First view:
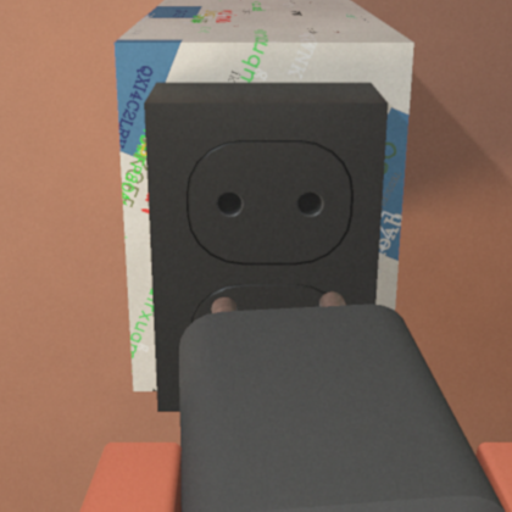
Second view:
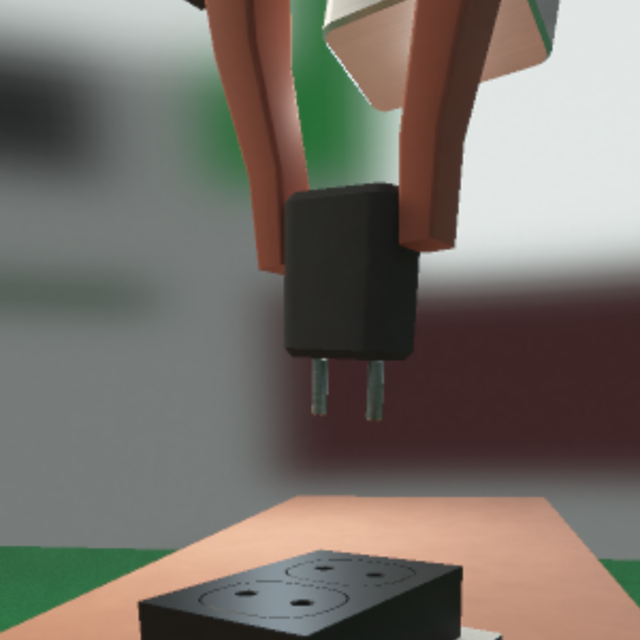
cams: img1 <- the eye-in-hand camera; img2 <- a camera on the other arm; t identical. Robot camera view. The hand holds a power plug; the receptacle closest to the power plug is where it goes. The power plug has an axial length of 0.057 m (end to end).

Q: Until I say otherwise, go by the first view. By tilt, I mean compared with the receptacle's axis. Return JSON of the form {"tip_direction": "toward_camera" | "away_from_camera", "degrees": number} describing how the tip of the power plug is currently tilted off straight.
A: {"tip_direction": "toward_camera", "degrees": 4}
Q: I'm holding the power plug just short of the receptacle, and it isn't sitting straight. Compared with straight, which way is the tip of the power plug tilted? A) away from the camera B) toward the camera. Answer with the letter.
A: B
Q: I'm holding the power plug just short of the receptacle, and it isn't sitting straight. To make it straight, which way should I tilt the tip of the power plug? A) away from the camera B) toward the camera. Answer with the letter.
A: A
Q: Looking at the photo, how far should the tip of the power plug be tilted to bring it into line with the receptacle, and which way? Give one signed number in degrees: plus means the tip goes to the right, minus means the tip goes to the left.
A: 5°
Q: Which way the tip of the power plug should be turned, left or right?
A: It should be turned to the right.
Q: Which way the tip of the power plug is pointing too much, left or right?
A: It points too much to the left.
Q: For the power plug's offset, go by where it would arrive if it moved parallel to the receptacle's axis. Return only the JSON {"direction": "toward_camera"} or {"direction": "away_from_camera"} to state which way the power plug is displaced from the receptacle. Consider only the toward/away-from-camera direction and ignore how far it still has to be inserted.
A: {"direction": "away_from_camera"}
